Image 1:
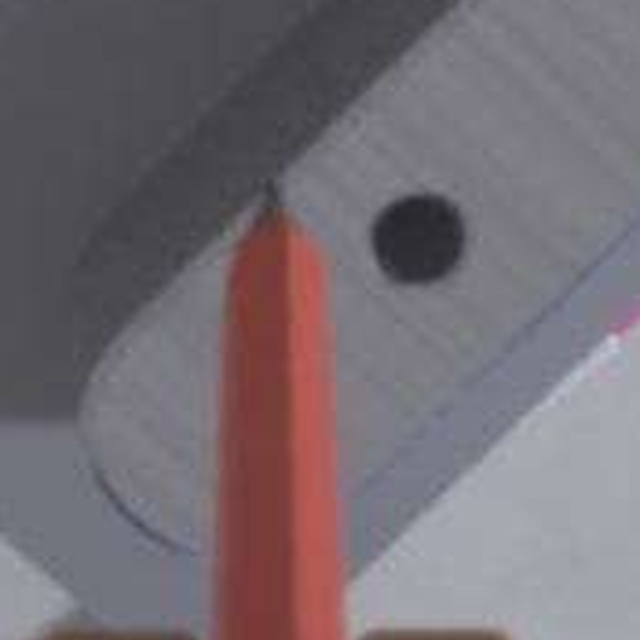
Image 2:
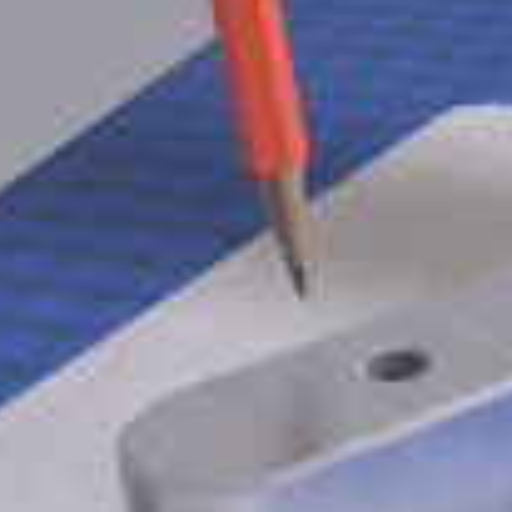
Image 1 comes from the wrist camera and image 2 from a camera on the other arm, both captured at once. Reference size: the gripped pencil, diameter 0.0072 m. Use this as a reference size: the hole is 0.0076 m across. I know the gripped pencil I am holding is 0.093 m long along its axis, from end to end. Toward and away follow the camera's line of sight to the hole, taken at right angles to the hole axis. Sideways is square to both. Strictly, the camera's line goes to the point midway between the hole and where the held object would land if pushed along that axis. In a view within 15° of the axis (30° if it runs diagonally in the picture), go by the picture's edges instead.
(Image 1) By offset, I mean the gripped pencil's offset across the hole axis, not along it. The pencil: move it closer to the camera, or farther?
Farther

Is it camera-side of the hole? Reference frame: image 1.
Yes.

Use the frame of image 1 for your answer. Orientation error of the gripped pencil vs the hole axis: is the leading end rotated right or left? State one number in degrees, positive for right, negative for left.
+6

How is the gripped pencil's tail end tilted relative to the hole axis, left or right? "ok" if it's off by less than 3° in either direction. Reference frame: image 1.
left

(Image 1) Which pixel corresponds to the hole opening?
(419, 244)

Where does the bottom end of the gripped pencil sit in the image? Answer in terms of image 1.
(273, 186)

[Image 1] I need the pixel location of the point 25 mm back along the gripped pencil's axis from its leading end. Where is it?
(275, 318)

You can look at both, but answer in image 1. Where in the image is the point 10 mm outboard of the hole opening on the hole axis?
(441, 292)

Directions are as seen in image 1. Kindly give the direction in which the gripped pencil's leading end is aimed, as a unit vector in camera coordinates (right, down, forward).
[0.02, -0.22, 0.97]

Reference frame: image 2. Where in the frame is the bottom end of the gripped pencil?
(303, 297)

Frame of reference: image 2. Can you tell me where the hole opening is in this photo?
(396, 361)

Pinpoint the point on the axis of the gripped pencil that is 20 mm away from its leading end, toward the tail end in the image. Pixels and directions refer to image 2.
(270, 135)

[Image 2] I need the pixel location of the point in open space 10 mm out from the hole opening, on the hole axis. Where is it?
(390, 279)

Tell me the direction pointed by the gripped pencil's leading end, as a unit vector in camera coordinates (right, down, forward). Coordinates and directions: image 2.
[0.14, 0.93, 0.33]

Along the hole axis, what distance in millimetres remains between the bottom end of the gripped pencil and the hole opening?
4 mm

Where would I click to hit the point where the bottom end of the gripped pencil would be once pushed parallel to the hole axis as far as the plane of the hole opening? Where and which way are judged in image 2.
(305, 331)

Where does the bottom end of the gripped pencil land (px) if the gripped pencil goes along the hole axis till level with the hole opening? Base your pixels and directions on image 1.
(268, 168)
